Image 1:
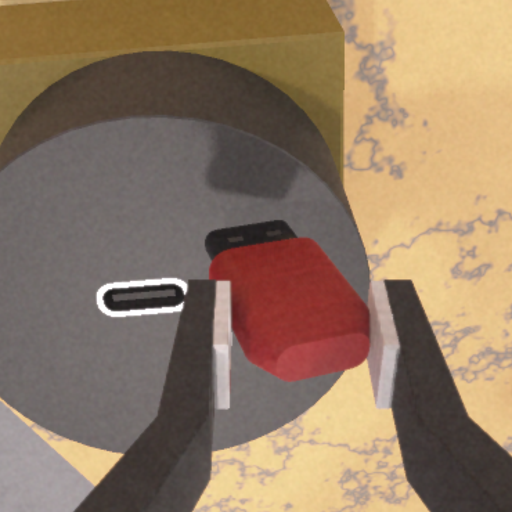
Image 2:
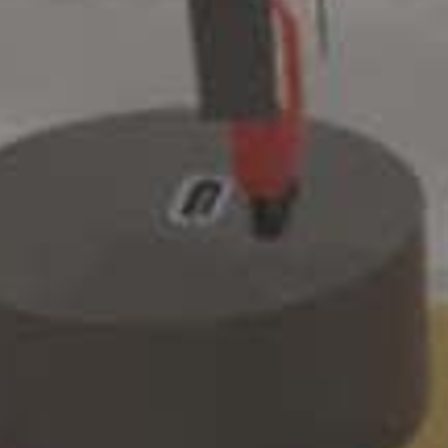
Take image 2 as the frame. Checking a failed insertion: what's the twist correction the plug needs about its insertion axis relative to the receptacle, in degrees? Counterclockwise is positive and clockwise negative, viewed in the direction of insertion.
4°

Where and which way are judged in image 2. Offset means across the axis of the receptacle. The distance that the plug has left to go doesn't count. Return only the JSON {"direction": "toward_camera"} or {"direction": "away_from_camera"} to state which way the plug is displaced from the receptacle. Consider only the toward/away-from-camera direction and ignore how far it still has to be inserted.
{"direction": "toward_camera"}

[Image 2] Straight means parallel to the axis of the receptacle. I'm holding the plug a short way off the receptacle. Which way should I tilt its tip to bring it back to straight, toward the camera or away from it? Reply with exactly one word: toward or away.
toward

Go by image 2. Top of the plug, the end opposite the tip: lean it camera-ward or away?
Away

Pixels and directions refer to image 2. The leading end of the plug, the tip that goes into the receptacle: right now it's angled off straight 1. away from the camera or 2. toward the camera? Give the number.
1

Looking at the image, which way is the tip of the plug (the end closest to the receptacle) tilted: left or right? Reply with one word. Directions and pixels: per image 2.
right

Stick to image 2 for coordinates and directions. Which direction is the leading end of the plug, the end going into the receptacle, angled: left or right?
right

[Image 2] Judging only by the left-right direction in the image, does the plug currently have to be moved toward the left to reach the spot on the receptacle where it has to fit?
Yes

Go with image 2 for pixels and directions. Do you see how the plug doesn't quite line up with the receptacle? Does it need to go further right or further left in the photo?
It needs to go further left.

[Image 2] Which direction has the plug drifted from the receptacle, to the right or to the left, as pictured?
It has drifted to the right.
